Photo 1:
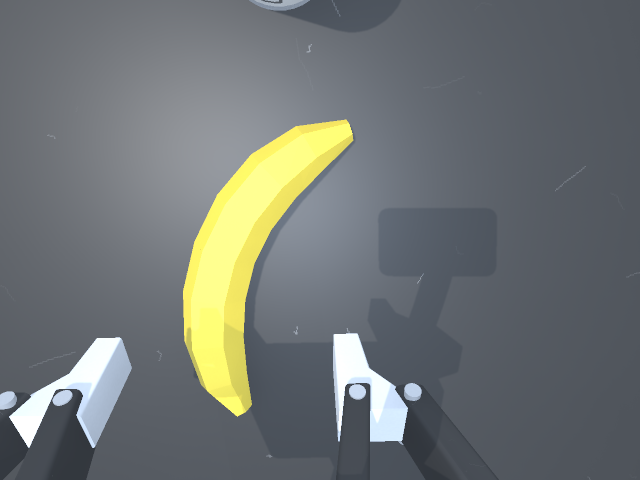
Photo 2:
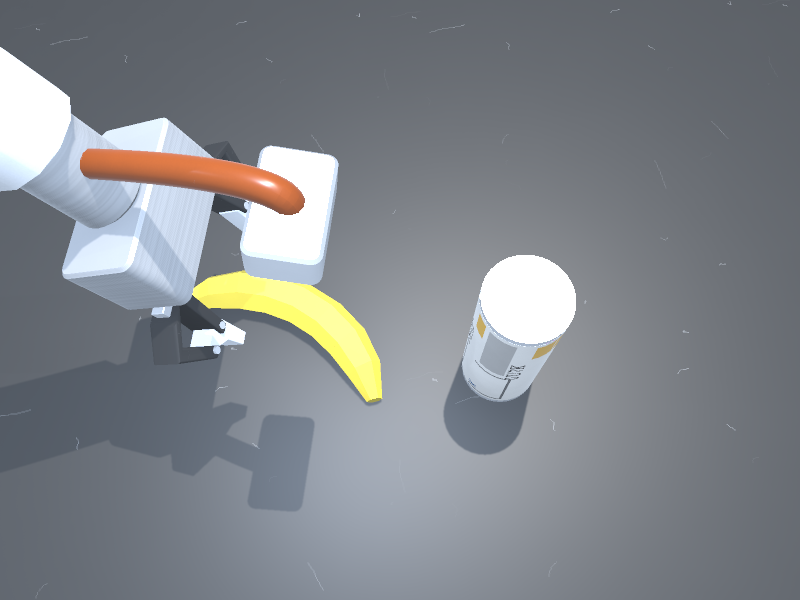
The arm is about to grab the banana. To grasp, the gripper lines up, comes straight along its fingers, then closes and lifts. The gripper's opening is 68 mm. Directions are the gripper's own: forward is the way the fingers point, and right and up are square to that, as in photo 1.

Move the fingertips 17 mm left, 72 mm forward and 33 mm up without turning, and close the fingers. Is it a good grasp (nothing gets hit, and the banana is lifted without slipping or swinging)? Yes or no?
No

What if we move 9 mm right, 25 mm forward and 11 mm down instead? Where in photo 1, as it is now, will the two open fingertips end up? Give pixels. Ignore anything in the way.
[180, 325] and [351, 323]

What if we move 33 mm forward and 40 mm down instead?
[176, 362] and [327, 359]

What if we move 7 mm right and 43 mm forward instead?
[182, 275] and [344, 273]

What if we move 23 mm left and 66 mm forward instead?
[129, 246] and [276, 244]

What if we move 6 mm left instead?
[108, 354] and [315, 350]

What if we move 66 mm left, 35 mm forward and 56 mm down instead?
[42, 383] and [188, 380]

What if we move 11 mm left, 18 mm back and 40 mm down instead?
[103, 477] and [302, 472]
